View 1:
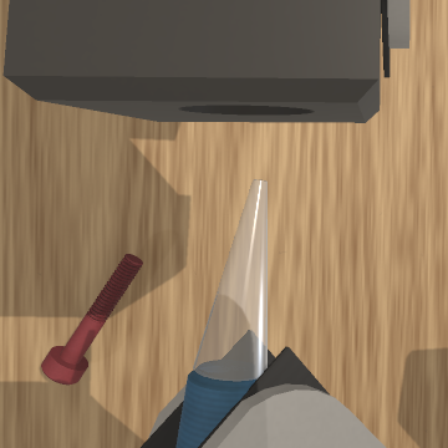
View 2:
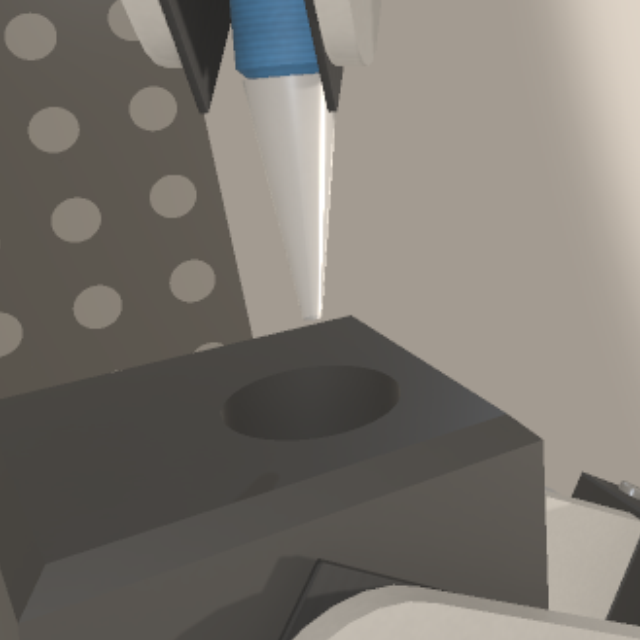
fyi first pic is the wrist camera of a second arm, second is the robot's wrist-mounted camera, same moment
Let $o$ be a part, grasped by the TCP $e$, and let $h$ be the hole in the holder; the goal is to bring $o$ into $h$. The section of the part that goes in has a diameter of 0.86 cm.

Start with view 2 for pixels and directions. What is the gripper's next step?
Swing the part's rear end 6.8° toward the viewer, pivoting on its tip. Then slide it straight in.
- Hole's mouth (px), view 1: (247, 110)
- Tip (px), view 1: (260, 180)
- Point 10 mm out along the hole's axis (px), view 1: (244, 192)
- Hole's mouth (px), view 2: (312, 399)
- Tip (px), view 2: (312, 317)
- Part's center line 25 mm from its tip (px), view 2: (287, 46)
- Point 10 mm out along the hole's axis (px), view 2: (306, 297)
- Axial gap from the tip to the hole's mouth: 8.5 mm
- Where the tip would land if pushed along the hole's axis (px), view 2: (317, 406)
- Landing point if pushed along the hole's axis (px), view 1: (262, 110)

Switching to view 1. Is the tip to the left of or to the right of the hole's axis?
Right
